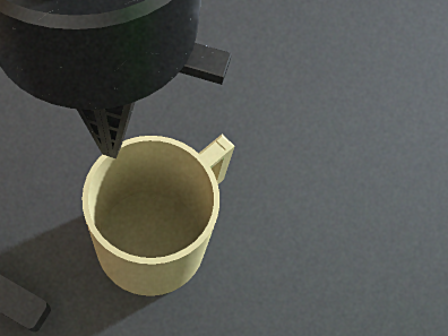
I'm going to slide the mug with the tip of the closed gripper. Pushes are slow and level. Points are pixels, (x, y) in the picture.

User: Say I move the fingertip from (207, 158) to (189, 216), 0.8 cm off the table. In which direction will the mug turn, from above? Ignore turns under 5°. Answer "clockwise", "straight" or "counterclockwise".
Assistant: clockwise

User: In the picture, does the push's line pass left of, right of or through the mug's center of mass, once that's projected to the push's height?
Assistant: Right of it

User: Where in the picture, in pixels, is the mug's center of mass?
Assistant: (157, 218)
